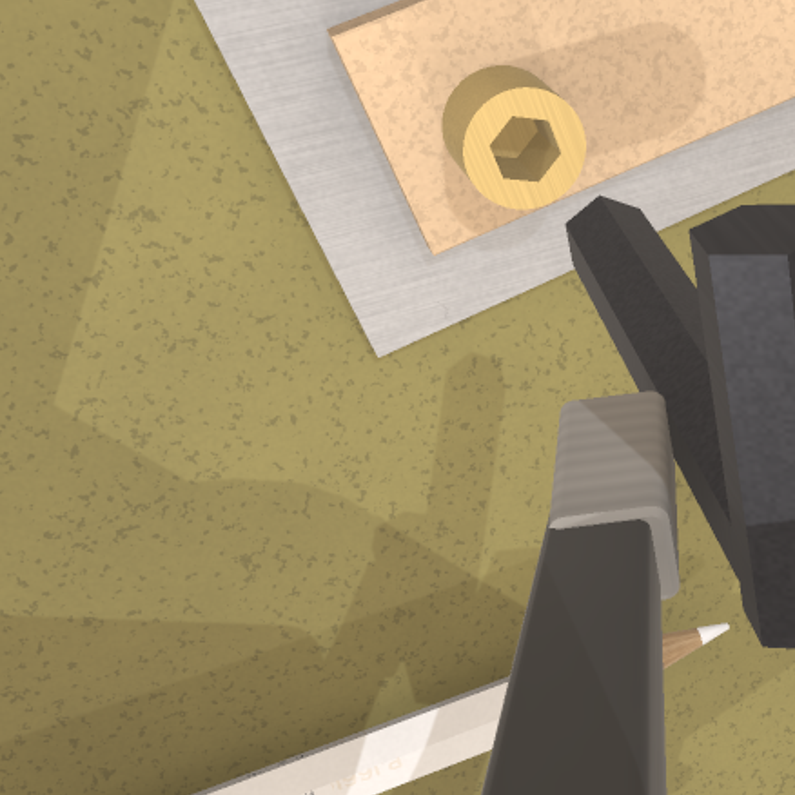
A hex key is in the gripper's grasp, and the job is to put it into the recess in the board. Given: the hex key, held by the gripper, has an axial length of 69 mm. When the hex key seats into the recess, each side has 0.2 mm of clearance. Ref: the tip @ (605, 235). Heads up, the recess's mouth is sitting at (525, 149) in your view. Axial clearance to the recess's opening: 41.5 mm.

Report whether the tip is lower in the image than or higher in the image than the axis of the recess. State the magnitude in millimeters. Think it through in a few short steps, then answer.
Tip at (605, 235), recess at (525, 149)
Gap along the axis ≈ 41.5 mm
Pushed straight in, it lands at (501, 126)
Its miss has a component of 26.2 px toward the top of the picture
Scale that way ≈ 7.75 px/mm
Offset = 26.2 / 7.75 = 3.4 mm
=> higher, 3.4 mm
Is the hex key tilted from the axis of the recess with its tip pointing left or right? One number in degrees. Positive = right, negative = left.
7
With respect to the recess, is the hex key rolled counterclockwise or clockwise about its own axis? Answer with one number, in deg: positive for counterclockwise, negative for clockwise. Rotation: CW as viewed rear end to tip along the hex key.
-11
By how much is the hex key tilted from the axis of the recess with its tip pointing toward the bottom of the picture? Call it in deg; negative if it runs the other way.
1
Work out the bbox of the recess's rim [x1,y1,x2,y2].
[491, 116, 559, 181]
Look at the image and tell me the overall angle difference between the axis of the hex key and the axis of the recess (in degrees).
7 deg
